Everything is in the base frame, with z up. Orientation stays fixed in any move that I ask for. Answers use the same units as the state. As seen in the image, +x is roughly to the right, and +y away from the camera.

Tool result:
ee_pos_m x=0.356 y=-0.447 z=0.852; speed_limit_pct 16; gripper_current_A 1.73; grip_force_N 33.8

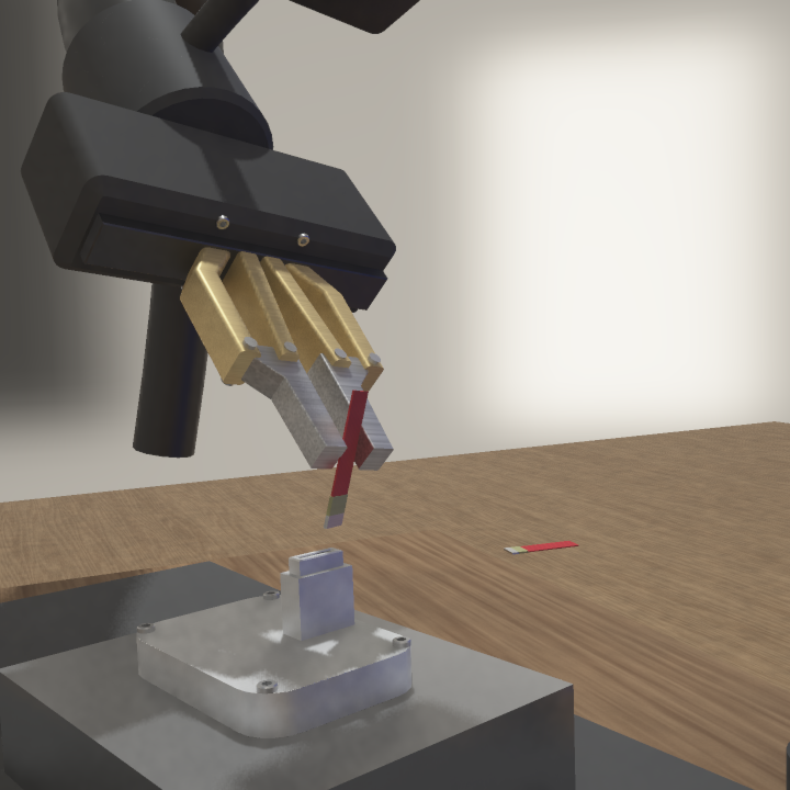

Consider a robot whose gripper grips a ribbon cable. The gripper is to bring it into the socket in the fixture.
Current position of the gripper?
x=0.356 y=-0.447 z=0.852
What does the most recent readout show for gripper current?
1.73 A
